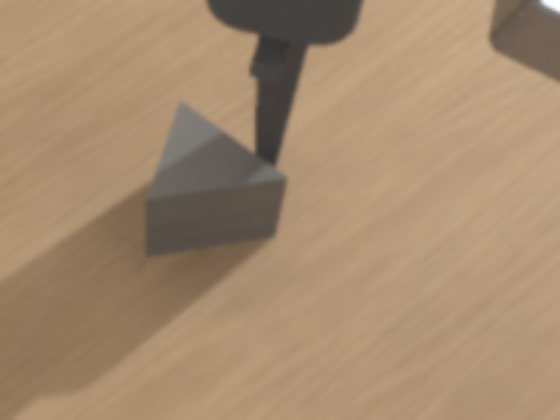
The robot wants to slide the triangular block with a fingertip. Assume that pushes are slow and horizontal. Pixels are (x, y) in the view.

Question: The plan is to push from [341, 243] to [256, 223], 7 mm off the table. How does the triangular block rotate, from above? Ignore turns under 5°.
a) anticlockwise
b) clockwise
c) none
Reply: c
